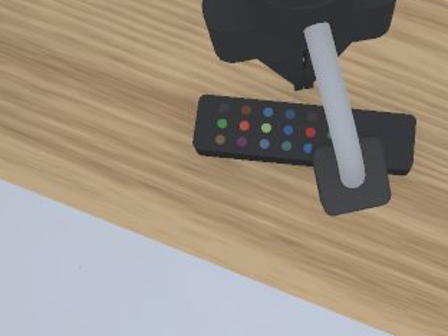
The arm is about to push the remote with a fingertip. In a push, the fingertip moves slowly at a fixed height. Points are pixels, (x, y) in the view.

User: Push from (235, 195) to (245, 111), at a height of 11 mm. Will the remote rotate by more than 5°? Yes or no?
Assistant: Yes
